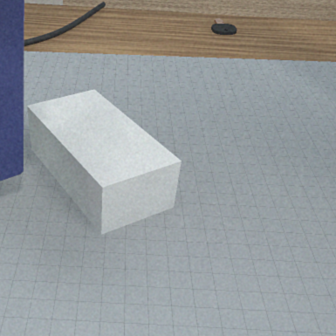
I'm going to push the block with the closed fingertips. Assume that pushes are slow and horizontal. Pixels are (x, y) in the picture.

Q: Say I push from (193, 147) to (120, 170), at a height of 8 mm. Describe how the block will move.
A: It slides, and turns clockwise by about 10° (seen from above).
